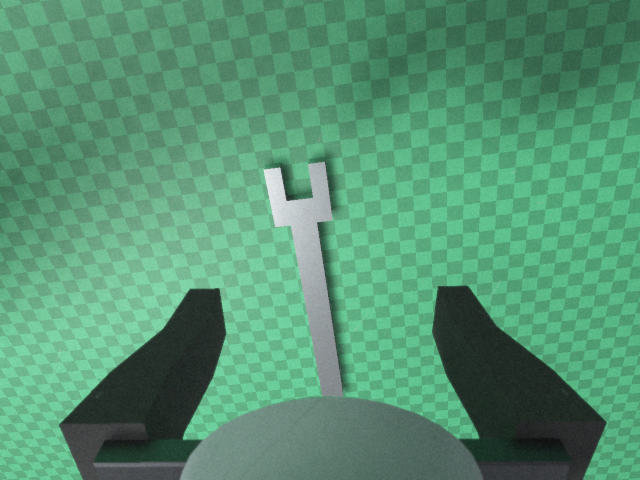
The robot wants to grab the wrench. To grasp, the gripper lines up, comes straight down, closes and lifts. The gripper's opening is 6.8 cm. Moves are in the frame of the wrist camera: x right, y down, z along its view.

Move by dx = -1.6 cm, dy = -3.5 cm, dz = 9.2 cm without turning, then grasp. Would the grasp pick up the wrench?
No
